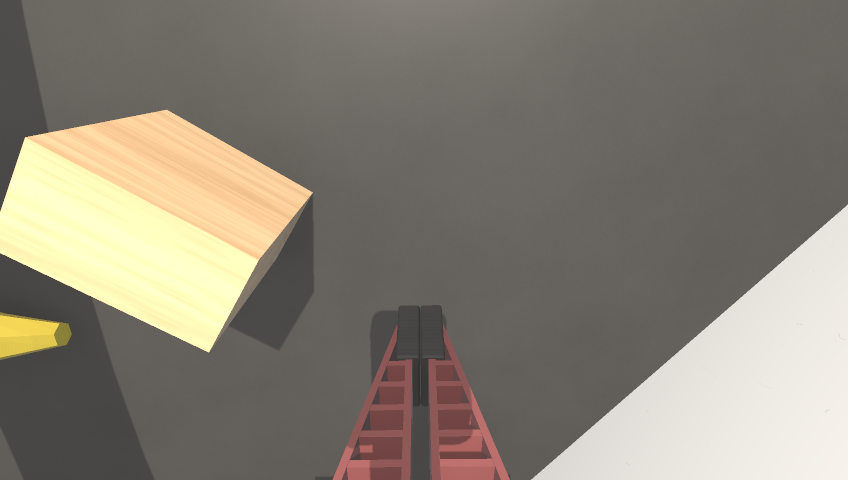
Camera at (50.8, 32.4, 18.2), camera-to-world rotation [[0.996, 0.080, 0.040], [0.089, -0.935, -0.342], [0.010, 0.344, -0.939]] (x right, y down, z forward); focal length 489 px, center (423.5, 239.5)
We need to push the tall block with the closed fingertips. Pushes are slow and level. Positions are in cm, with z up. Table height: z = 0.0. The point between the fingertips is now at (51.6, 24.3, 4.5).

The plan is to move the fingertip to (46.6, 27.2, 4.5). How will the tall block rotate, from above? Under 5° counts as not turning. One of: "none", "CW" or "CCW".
CCW

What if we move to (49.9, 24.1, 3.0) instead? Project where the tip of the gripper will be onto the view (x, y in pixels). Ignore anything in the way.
(372, 309)

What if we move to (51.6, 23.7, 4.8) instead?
(418, 353)
